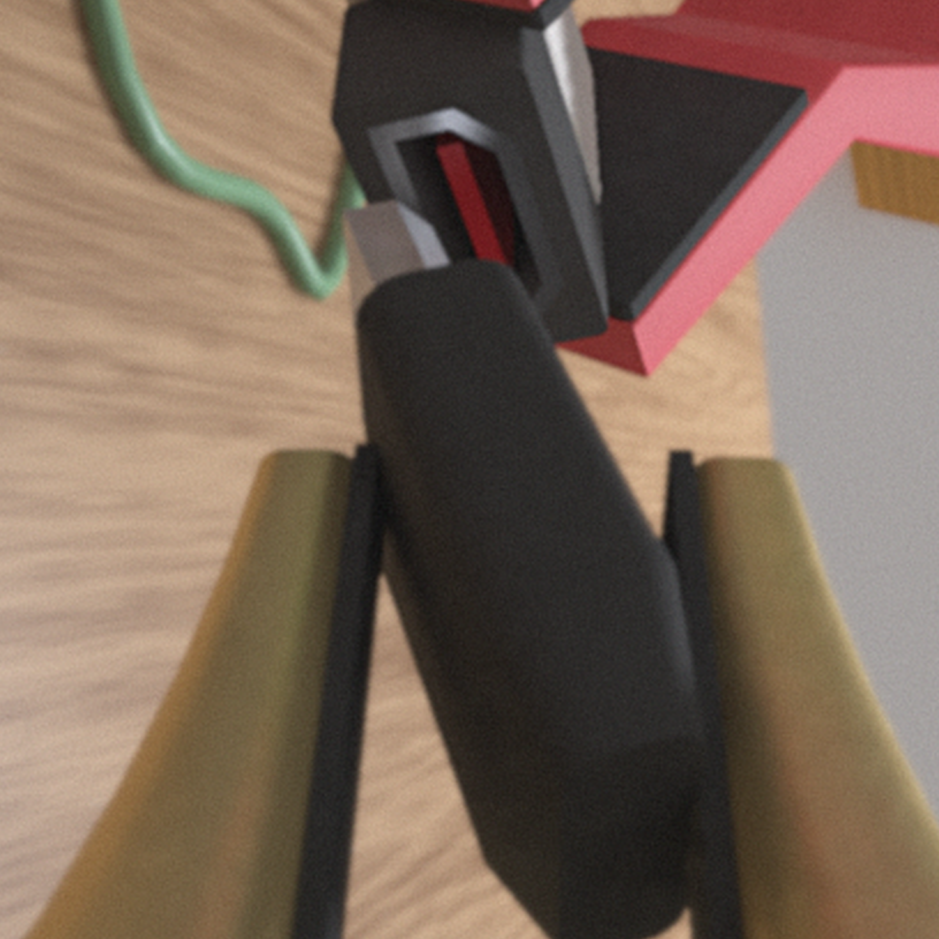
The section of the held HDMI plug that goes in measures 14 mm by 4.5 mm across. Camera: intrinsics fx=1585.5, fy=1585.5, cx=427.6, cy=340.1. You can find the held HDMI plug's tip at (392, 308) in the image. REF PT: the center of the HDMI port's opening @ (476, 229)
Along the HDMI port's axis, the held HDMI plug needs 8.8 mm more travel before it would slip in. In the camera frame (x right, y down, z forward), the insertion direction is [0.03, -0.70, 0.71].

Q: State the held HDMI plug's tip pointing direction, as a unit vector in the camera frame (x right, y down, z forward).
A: [-0.27, -0.61, 0.74]
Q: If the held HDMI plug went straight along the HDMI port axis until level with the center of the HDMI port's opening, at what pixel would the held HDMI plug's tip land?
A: (400, 200)
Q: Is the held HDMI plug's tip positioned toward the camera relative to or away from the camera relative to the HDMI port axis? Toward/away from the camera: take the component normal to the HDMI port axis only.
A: toward
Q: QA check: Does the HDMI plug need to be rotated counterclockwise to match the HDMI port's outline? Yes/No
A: Yes
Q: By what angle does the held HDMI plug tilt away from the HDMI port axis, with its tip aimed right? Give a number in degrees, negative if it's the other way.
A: -17.7
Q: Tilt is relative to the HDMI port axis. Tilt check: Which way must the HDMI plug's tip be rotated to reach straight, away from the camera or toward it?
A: The tip must be rotated 5.9° toward the camera.
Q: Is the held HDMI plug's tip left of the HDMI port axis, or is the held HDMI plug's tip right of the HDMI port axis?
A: left
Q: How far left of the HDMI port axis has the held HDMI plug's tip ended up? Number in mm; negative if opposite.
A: 4.4
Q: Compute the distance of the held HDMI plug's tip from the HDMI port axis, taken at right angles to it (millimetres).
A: 4.8
